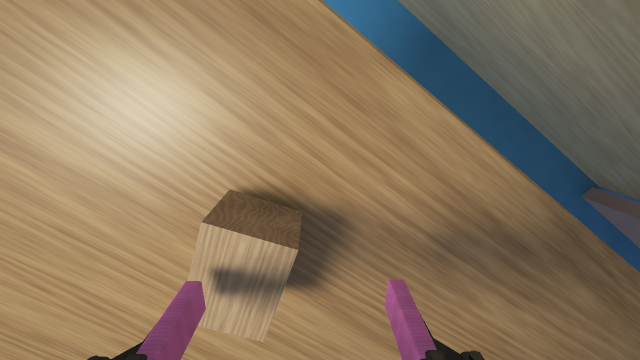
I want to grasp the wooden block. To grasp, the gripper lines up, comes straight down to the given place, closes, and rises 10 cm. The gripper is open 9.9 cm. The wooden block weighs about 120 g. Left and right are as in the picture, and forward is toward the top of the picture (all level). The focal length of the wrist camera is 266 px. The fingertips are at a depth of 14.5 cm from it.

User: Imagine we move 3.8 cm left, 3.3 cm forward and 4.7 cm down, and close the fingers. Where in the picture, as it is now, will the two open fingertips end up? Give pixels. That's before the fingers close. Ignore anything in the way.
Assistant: (167, 204) and (316, 204)

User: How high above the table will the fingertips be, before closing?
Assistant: 1.6 cm

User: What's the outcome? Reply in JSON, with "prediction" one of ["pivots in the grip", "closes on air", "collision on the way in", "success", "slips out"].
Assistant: {"prediction": "slips out"}
